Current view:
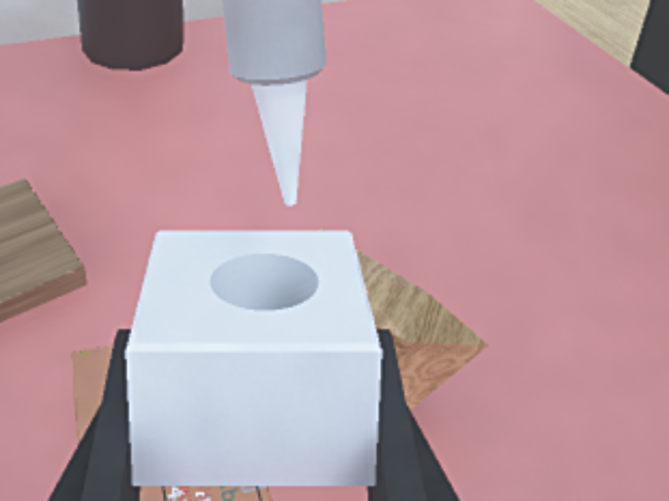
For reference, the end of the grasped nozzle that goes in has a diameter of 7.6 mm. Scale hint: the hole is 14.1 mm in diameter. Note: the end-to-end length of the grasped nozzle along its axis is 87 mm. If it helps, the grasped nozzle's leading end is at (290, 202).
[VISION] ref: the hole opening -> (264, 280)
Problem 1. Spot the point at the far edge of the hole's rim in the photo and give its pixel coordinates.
(265, 253)

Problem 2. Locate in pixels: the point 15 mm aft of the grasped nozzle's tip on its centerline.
(280, 95)

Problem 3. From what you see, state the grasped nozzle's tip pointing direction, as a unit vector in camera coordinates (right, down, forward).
[0.10, 0.96, 0.24]

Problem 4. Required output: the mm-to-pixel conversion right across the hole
7.7

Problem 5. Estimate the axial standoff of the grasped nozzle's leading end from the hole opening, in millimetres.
8.1

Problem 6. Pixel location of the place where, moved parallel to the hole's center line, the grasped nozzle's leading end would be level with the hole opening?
(289, 257)

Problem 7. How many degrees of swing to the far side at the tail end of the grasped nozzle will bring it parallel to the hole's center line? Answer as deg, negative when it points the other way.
-1

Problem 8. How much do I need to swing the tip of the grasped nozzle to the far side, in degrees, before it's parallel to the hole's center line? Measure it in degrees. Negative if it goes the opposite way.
1

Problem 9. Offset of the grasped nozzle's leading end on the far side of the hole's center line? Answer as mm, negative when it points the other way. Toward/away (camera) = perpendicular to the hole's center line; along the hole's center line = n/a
6.2

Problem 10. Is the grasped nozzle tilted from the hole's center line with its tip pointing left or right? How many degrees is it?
6° right

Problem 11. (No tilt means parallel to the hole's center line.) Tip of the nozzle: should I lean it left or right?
Left.

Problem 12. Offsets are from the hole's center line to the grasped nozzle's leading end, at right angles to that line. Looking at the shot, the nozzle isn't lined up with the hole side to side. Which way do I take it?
Left

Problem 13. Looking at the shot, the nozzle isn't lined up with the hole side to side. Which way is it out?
Right
